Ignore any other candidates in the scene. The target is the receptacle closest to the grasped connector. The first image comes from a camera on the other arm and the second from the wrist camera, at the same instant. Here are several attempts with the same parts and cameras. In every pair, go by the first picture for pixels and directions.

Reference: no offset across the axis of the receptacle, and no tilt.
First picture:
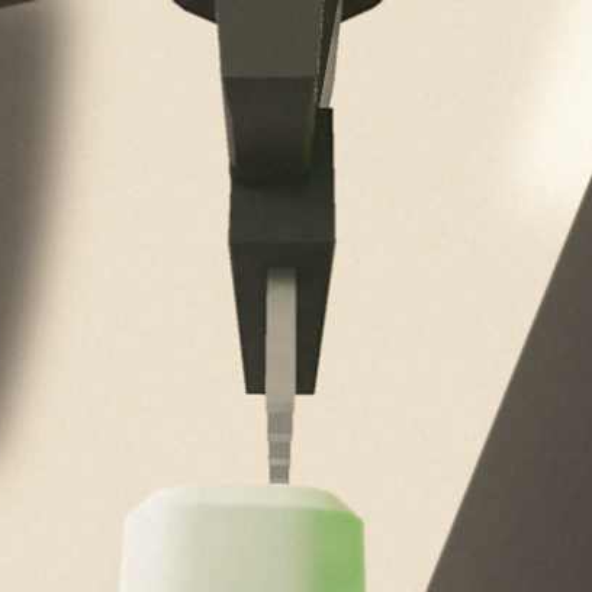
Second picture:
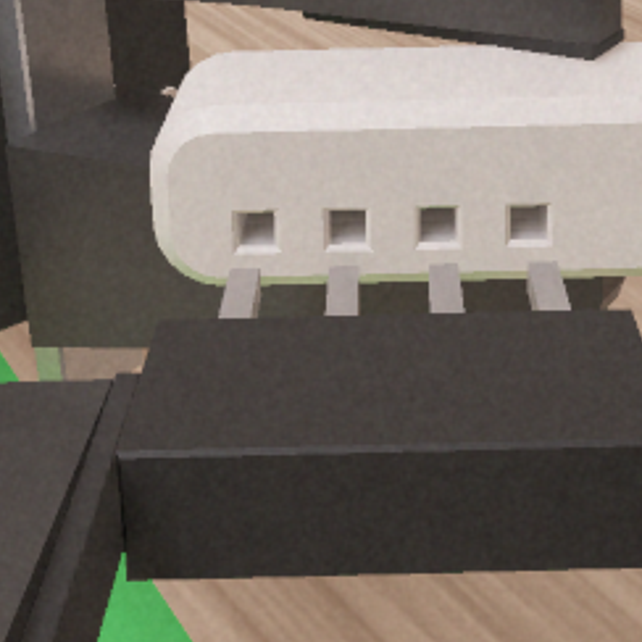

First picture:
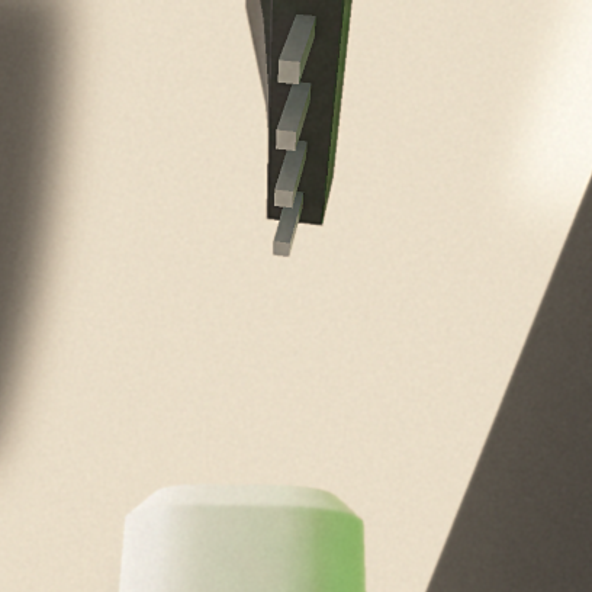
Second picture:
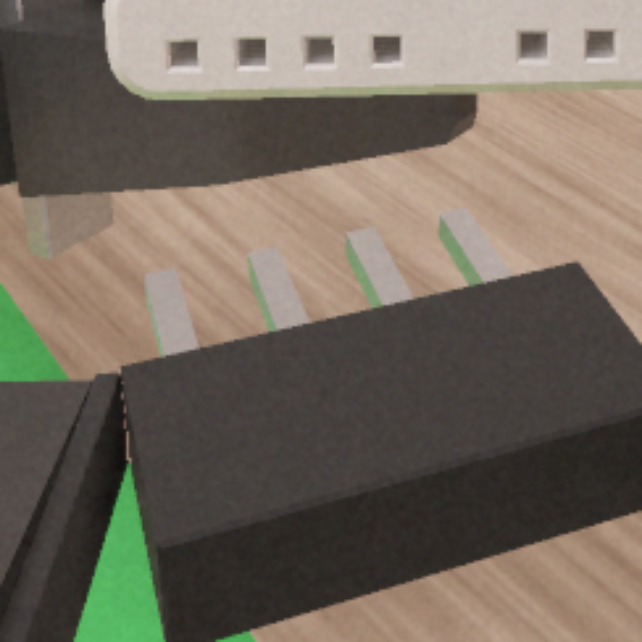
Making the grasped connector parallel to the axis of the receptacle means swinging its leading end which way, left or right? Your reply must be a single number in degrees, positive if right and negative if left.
9.4
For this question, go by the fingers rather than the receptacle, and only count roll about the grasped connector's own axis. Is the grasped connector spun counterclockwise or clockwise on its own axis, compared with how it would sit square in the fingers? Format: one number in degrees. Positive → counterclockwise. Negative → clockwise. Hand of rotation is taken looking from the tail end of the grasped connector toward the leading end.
-1.6
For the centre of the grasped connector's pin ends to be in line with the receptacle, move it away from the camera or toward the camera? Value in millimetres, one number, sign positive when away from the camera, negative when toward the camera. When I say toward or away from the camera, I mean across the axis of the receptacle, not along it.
-5.6
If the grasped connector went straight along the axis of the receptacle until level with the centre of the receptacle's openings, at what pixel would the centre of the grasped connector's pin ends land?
(281, 545)
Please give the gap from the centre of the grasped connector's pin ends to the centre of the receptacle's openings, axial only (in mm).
47.5 mm

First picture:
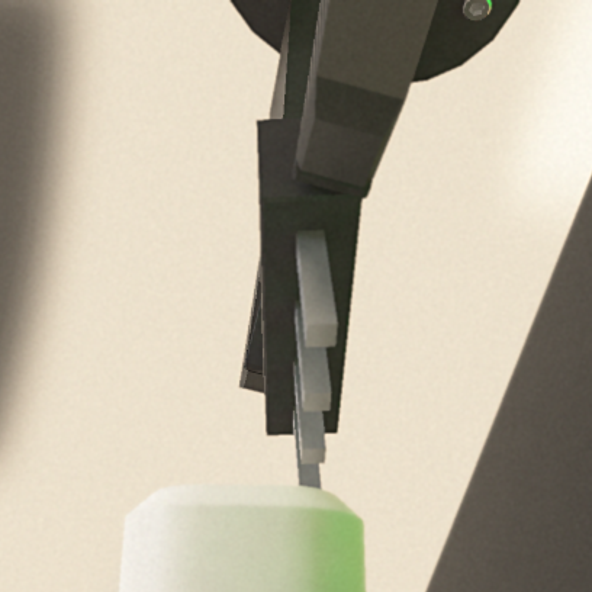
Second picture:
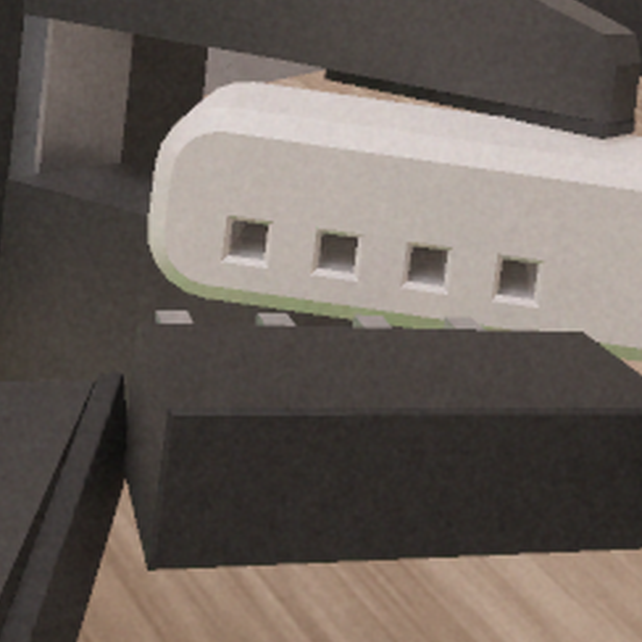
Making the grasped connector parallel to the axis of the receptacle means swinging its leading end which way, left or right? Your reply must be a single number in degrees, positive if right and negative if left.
-3.5
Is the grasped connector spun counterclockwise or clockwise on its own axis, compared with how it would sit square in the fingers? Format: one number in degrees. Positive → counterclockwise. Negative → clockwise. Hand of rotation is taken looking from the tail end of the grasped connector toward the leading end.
-9.0
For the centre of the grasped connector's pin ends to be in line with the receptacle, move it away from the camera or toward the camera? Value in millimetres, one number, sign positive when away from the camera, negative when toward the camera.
4.3
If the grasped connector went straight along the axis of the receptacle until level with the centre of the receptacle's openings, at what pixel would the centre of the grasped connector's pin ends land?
(315, 528)
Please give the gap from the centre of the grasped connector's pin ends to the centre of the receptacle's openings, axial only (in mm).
9.2 mm

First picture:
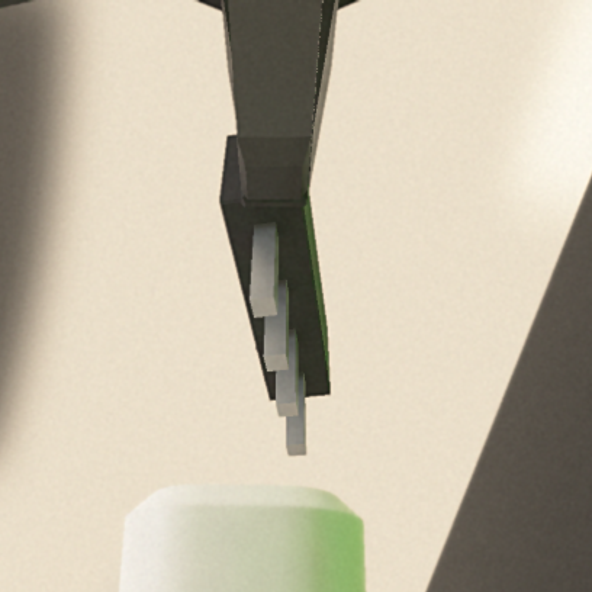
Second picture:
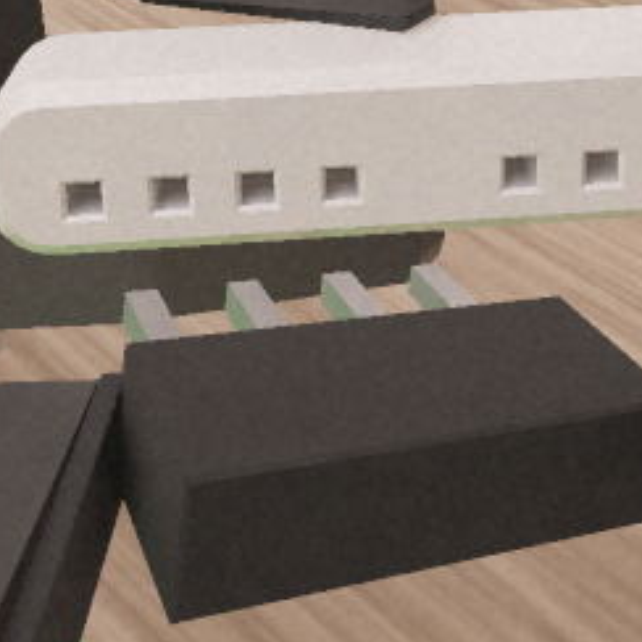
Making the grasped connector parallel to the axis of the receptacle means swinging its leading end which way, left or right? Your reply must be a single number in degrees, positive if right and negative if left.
0.2
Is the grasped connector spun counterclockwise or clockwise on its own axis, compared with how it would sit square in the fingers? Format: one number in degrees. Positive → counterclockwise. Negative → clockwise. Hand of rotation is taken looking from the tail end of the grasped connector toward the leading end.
-9.3
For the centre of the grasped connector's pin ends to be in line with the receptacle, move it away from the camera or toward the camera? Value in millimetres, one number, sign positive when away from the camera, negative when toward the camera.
-6.7
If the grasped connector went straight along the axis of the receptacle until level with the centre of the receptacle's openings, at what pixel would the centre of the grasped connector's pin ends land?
(280, 547)
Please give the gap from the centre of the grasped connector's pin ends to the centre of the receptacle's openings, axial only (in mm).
18.3 mm

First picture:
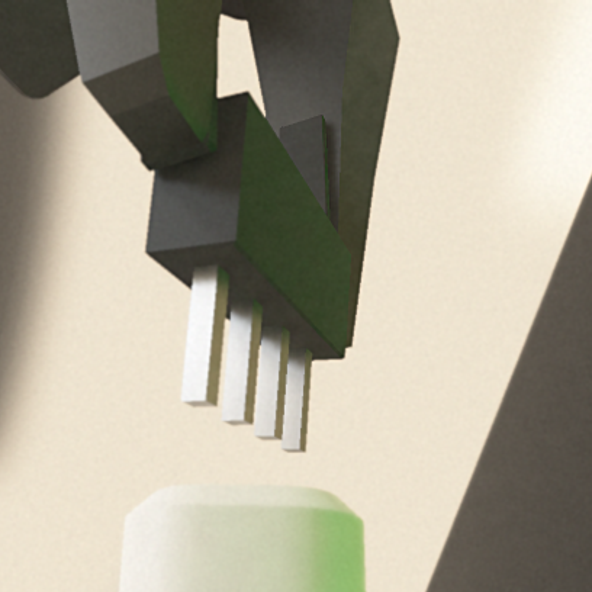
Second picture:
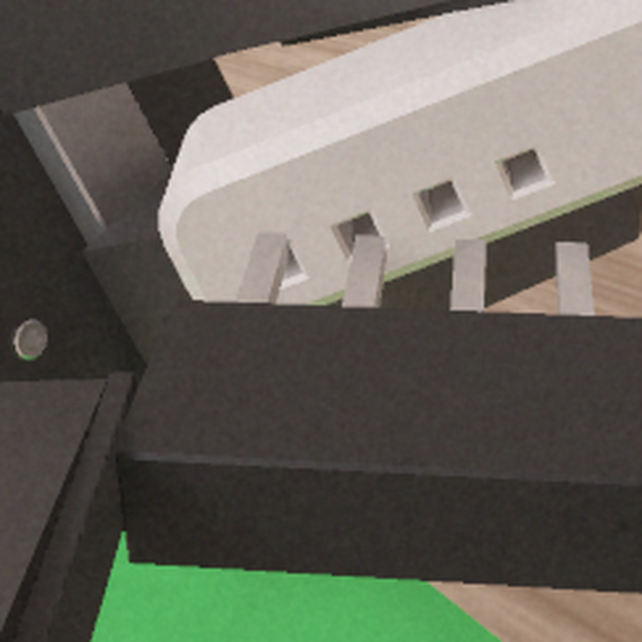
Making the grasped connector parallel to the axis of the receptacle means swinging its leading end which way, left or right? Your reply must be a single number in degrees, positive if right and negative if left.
3.3
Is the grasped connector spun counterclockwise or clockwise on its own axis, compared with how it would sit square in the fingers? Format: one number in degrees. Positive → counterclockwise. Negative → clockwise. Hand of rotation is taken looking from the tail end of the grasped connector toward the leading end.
0.3
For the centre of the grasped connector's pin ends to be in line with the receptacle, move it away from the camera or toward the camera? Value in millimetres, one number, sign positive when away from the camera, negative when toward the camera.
-2.6
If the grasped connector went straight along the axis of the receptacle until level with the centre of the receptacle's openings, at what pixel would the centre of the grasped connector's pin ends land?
(251, 540)
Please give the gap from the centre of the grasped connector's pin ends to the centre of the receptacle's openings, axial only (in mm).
11.5 mm
